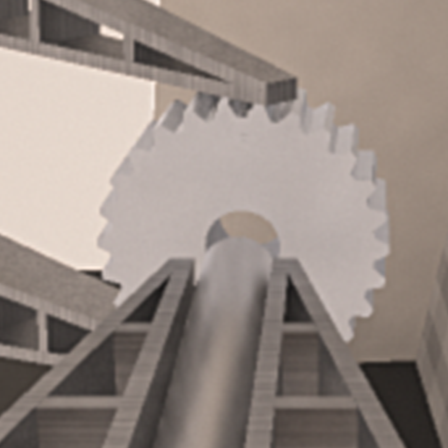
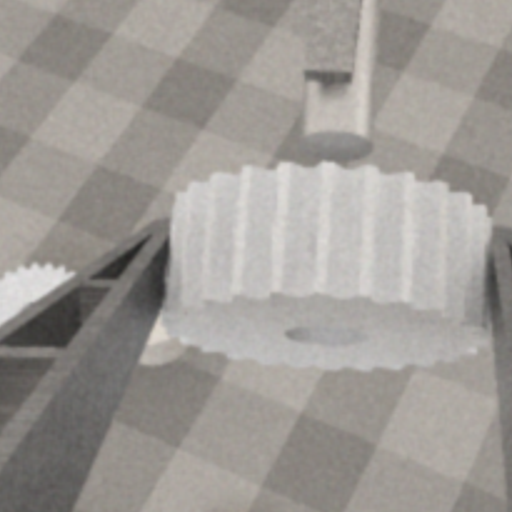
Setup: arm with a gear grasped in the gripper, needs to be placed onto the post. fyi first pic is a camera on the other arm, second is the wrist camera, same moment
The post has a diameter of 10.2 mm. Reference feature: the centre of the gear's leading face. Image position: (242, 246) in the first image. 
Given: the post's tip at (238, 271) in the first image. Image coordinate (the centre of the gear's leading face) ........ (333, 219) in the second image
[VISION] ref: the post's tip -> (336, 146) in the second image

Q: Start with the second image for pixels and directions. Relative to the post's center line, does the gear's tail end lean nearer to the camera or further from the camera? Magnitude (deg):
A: further, 3°

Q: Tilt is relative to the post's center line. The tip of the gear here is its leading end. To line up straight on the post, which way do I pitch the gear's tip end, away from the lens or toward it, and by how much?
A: Away from the lens, 3°
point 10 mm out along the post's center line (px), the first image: (242, 247)
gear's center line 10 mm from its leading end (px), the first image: (249, 224)
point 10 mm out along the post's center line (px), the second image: (332, 213)
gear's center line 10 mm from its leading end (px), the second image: (329, 291)
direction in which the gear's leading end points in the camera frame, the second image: [0.03, -0.93, 0.36]
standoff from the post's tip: 10.8 mm
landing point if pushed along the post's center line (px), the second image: (337, 146)
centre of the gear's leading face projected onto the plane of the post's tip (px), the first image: (237, 272)
